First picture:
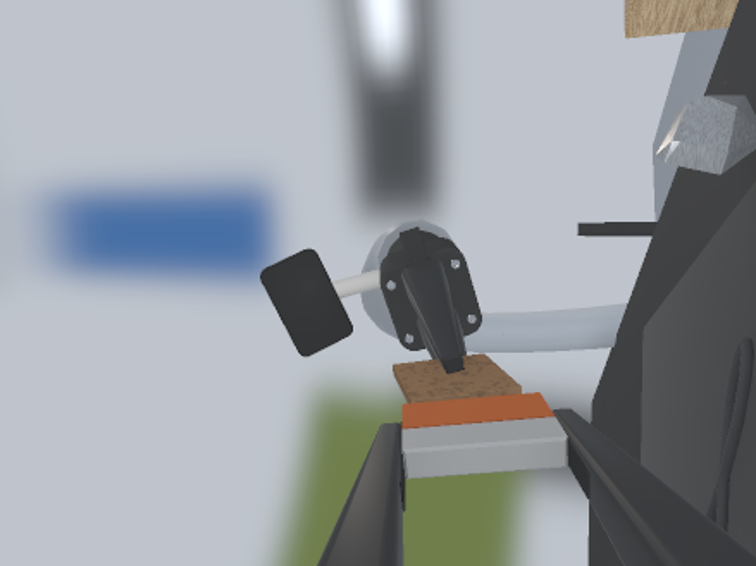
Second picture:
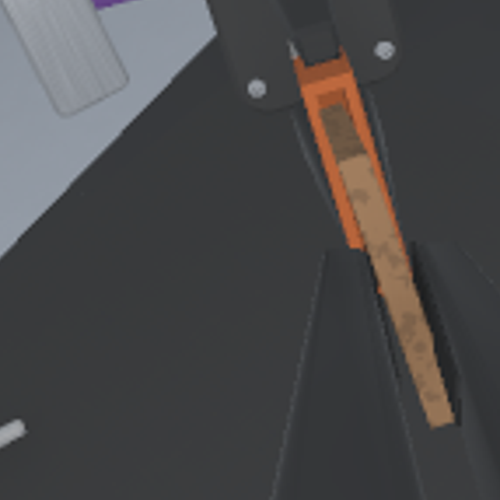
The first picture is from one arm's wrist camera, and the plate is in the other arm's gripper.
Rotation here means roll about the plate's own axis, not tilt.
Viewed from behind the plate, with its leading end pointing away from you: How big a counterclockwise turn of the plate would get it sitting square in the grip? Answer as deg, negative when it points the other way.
-15
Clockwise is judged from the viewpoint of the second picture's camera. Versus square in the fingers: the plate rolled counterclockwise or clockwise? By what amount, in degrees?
counterclockwise, 15 degrees
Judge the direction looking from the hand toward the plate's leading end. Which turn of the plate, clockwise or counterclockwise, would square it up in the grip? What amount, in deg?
clockwise, 15 degrees
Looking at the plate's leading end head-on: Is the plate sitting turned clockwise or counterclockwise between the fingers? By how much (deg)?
clockwise, 15 degrees
